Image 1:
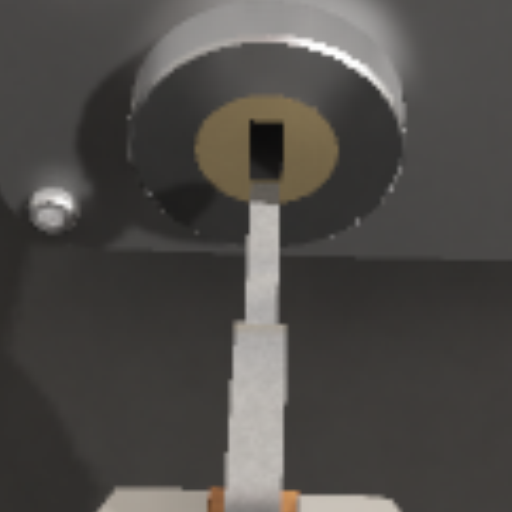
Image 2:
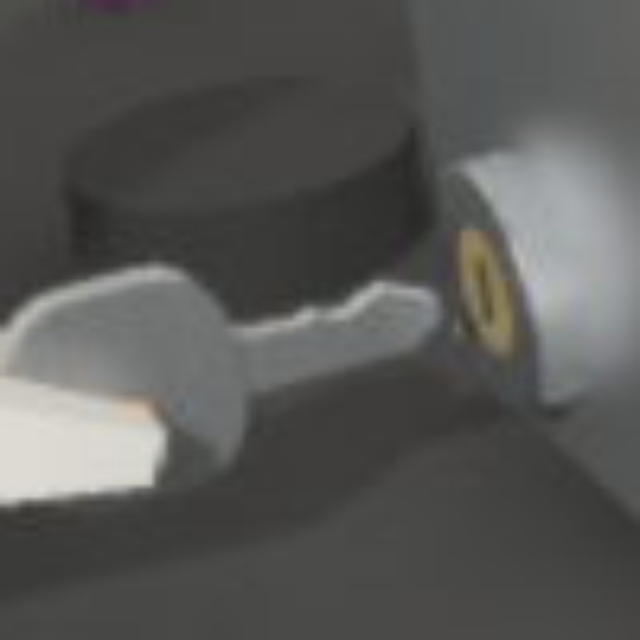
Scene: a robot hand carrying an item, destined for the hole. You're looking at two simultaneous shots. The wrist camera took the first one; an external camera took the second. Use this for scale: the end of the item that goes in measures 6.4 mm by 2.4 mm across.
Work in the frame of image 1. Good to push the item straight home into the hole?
Yes. It's lined up and straight, so guide it straight in.
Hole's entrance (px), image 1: (266, 151)
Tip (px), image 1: (265, 191)
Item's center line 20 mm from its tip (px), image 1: (258, 376)
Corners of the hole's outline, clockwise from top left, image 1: (250, 120), (284, 120), (282, 181), (249, 180)
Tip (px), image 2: (434, 304)
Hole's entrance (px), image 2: (485, 291)
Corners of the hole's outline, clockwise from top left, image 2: (474, 252), (486, 262), (496, 329), (484, 319)
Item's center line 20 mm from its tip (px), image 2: (235, 360)
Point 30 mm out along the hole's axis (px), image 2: (187, 375)
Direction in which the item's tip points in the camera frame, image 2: [0.90, -0.29, 0.33]
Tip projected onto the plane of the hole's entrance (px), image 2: (485, 289)
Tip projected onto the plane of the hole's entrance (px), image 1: (266, 150)
